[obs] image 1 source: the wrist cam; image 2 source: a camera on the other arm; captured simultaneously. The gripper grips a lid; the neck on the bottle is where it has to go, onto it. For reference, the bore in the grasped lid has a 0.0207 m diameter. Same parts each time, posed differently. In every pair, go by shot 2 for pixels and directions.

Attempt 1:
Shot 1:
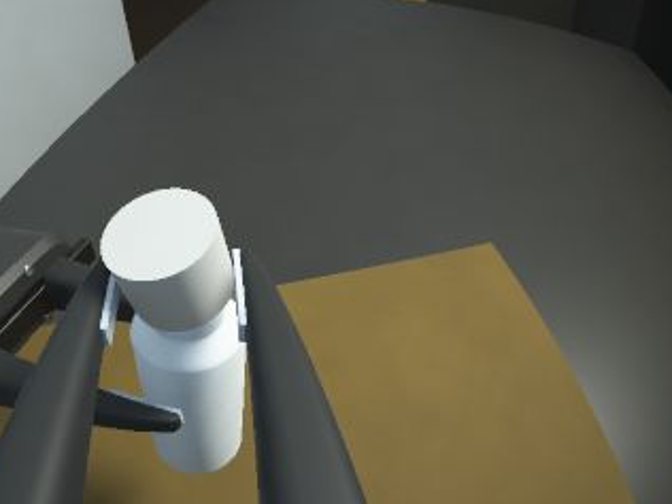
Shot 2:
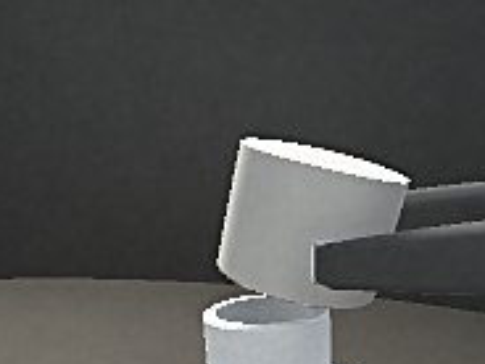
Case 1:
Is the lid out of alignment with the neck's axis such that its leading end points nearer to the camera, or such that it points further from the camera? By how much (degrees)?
further, 6 degrees
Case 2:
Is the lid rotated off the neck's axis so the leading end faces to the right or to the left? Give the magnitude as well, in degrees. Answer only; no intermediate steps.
left, 15 degrees
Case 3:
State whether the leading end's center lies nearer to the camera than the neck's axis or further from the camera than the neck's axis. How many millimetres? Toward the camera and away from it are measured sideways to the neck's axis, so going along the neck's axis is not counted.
further, 2.1 mm

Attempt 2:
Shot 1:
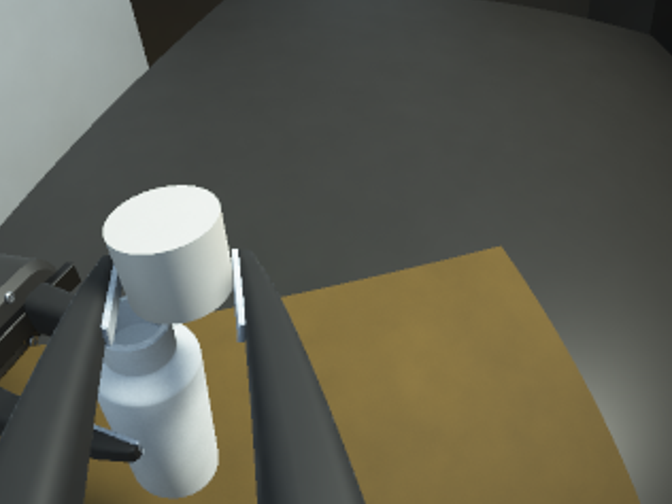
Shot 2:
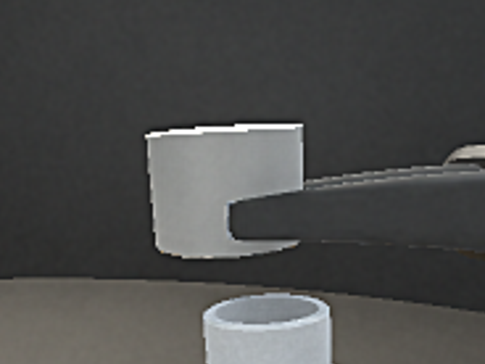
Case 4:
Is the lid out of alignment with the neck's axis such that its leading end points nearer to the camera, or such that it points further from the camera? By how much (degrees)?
further, 4 degrees
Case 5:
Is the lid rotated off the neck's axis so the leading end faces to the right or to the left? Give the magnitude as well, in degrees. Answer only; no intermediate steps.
left, 1 degree
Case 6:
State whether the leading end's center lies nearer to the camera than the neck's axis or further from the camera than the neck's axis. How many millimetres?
further, 12.9 mm

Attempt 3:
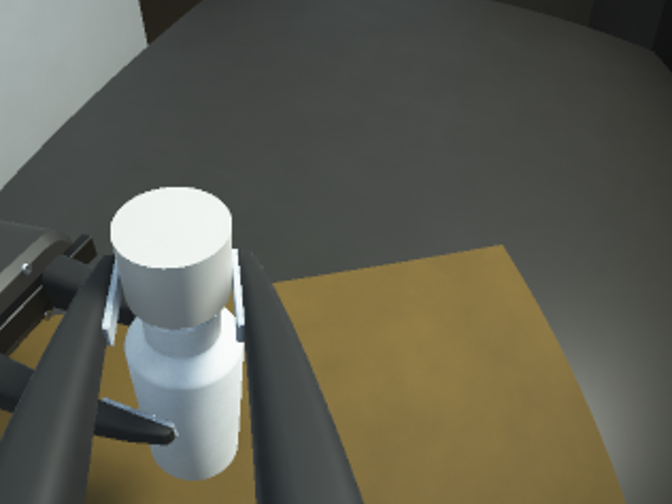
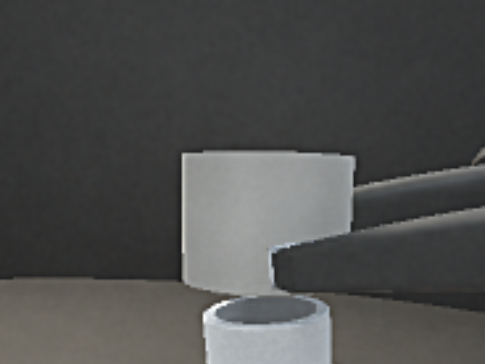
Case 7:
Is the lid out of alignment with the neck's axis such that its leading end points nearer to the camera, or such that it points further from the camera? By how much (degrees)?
nearer, 1 degree
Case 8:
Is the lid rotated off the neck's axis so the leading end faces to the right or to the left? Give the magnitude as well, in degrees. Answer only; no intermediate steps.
left, 4 degrees
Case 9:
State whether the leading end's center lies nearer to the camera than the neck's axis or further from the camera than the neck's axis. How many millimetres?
nearer, 0.1 mm

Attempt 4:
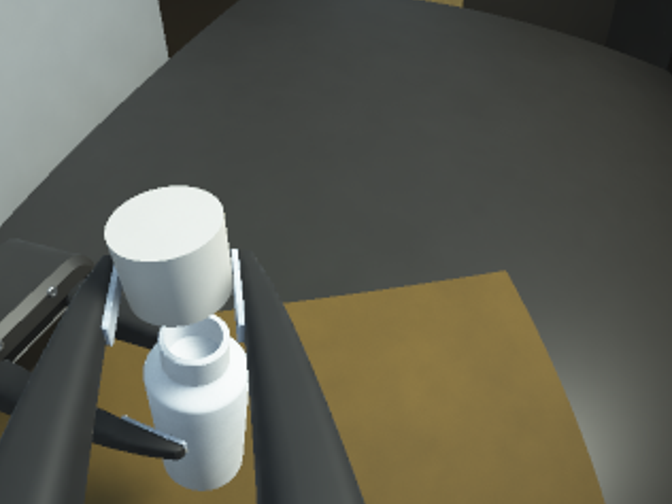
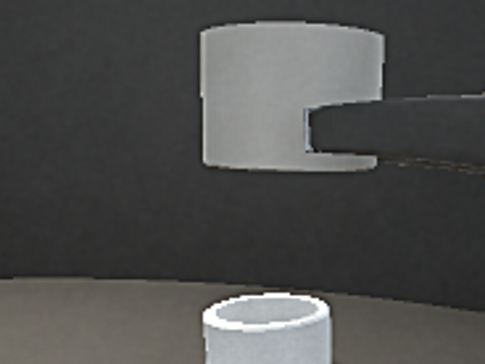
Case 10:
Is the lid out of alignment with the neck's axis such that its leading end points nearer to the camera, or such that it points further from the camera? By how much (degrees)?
further, 5 degrees
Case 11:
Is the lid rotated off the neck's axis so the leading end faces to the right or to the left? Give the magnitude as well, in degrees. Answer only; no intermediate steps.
left, 4 degrees
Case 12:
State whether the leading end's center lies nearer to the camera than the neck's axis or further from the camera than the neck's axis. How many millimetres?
nearer, 0.1 mm

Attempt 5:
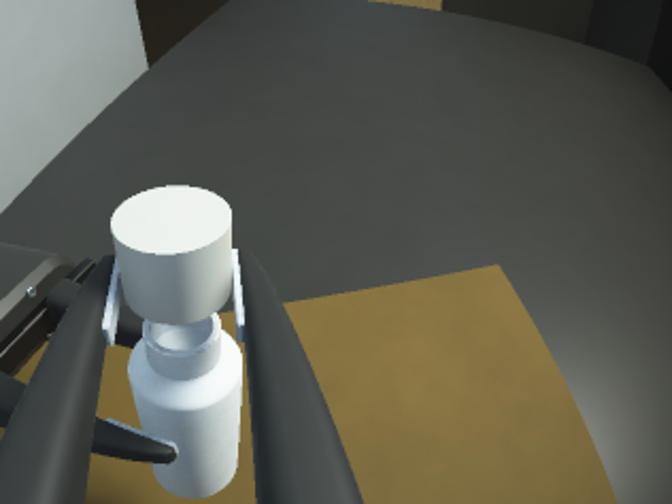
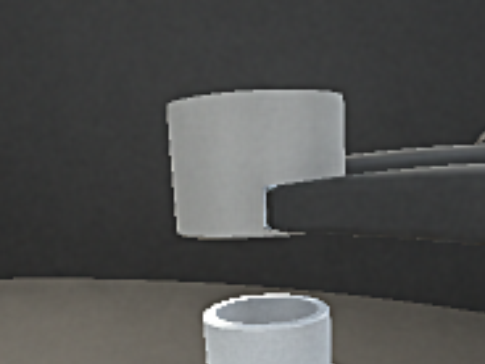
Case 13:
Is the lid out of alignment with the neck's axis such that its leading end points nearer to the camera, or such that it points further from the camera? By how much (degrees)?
0 degrees
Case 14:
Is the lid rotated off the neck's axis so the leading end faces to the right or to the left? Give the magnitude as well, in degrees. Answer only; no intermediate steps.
0 degrees
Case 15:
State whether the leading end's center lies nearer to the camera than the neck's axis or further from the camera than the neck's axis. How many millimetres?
0.0 mm
